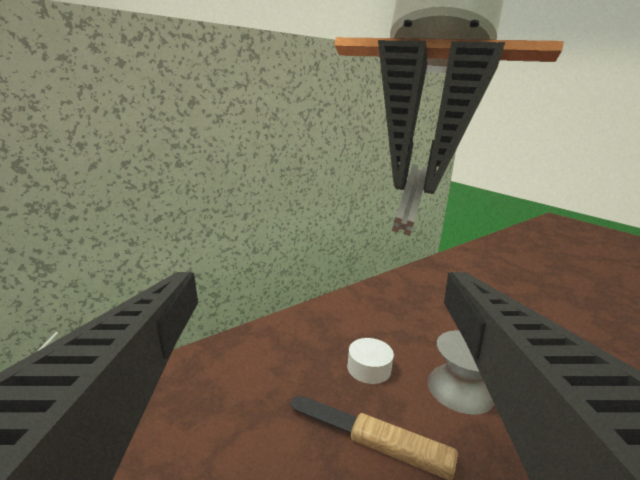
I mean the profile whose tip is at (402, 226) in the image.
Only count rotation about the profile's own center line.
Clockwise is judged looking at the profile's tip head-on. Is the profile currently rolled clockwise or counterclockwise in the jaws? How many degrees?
9° clockwise
